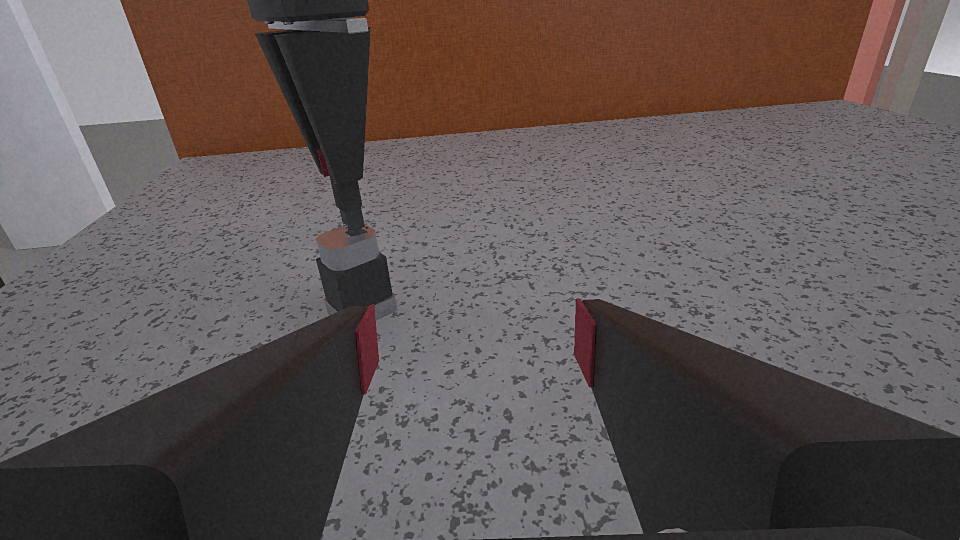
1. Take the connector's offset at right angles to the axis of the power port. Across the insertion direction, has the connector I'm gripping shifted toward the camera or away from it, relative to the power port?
It has shifted away from the camera.
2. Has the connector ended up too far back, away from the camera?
Yes
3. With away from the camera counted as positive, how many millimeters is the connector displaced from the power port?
4 mm
